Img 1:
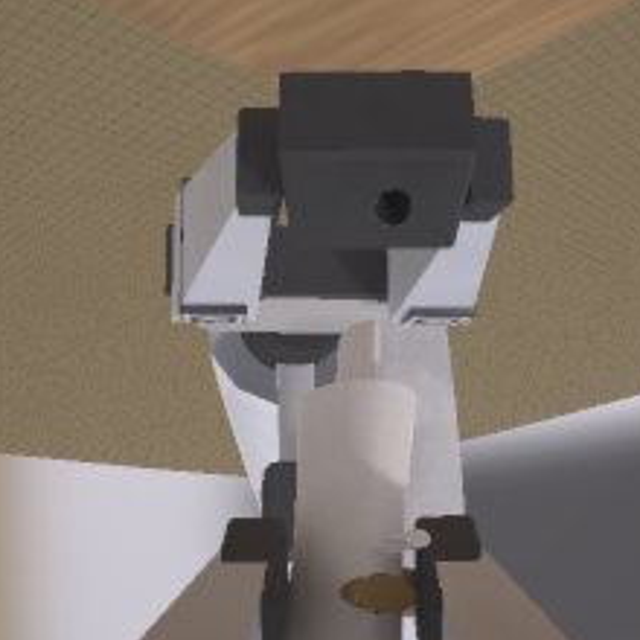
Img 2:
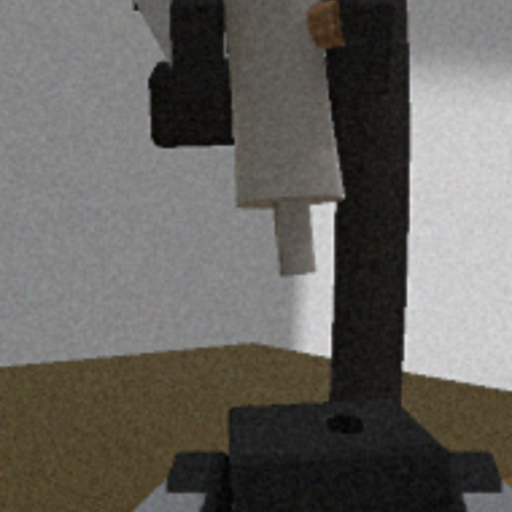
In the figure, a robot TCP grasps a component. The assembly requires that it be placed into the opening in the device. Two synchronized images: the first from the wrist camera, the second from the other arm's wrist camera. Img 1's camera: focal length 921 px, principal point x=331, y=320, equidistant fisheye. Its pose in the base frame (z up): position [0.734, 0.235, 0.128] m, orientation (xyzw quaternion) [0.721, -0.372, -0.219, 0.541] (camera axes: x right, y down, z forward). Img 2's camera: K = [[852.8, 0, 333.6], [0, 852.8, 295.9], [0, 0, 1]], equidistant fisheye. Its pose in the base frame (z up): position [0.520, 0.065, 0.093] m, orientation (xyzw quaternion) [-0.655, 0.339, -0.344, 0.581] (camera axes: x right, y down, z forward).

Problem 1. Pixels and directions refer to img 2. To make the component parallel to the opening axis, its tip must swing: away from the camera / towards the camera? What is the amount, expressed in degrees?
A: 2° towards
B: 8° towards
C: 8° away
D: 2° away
D
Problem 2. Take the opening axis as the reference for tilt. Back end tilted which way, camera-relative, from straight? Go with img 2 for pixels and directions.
Away from the camera.
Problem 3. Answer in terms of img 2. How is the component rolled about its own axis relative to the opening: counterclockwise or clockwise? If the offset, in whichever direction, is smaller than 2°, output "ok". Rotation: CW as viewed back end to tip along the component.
clockwise
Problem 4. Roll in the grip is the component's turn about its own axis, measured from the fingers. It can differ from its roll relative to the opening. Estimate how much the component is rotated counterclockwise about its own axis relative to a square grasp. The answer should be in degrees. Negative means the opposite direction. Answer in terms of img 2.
-26
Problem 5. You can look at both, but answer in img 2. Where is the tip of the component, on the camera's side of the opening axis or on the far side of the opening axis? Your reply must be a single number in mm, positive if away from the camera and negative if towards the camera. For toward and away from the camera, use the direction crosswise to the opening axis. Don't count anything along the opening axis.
3.8
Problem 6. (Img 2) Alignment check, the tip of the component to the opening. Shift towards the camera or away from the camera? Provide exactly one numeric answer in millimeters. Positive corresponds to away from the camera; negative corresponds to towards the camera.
-3.8
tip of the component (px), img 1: x=359, y=332
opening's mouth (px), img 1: x=393, y=209
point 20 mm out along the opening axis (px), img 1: x=397, y=319
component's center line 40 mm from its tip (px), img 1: x=344, y=588
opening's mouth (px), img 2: x=344, y=423
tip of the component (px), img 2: x=298, y=274
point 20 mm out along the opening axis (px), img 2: x=341, y=298
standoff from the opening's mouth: 23.7 mm
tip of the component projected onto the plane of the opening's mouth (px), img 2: x=303, y=419
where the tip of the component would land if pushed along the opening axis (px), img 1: x=357, y=197
